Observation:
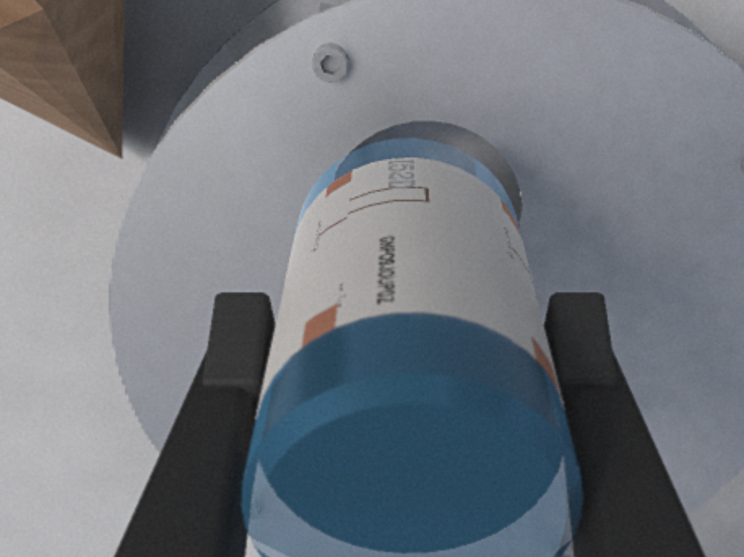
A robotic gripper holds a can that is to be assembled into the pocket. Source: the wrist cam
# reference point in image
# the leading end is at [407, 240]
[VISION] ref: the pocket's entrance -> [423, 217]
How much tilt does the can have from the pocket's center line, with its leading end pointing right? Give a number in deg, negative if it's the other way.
1
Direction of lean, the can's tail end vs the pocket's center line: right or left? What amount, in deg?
Left, 1 degree
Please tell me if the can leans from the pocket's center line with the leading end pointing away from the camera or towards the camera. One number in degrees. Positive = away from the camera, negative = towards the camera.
1
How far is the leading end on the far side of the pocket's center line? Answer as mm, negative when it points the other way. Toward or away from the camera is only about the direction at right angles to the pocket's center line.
-6.9
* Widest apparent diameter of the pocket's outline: 197 px
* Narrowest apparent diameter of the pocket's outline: 179 px
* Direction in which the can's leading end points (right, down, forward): [-0.01, -0.59, 0.81]
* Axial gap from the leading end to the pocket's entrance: 22.1 mm
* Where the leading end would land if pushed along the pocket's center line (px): [403, 184]
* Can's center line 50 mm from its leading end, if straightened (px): [419, 434]
